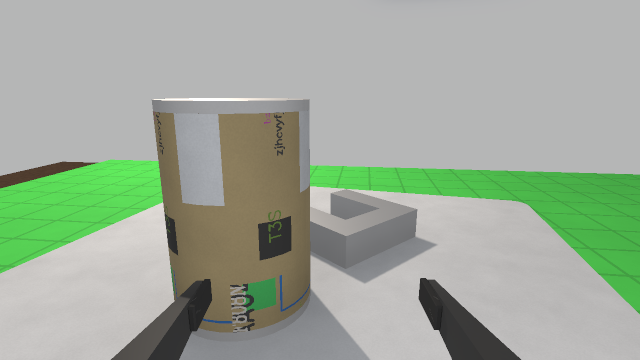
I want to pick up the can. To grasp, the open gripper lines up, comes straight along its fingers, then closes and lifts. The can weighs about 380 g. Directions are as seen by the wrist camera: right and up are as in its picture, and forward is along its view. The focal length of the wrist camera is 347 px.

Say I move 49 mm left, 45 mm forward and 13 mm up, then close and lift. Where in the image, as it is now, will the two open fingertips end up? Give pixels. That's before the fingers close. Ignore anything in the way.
(132, 227) and (280, 227)

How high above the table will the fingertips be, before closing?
55 mm

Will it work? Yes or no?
No

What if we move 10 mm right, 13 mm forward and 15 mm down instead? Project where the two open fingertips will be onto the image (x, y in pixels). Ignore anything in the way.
(252, 320) and (437, 319)

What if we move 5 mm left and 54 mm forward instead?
(236, 252) and (375, 252)

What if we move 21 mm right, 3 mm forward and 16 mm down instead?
(278, 336) and (480, 335)

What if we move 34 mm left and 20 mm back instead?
(52, 314) and (307, 312)

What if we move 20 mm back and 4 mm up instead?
(186, 299) and (441, 298)

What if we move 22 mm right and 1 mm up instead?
(281, 285) and (488, 284)
